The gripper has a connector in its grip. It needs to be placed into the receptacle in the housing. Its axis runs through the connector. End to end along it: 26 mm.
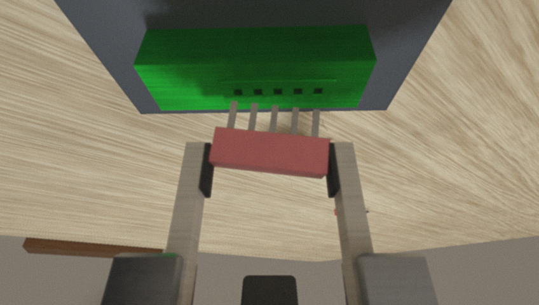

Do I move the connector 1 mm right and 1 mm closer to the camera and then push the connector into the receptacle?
No. Swing the connector's back end 7.2° right and 12.7° closer to the camera, pivoting on its leading end. Then make that move, and slide it straight in.
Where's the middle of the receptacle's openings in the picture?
[277, 92]
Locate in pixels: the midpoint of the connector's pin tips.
[275, 106]
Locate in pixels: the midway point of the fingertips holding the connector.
[269, 148]
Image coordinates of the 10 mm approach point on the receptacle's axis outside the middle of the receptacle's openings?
[278, 112]
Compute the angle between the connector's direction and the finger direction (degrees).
14.1
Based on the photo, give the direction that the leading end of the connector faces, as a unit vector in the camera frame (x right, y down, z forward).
[0.12, -0.95, 0.28]
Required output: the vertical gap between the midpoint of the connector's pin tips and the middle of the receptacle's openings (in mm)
6
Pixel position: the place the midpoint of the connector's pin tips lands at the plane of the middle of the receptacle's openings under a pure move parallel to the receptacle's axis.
[275, 94]
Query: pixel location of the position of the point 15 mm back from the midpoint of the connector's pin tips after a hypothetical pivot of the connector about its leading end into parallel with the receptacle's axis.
[275, 139]
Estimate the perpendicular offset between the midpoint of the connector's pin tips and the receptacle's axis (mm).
2
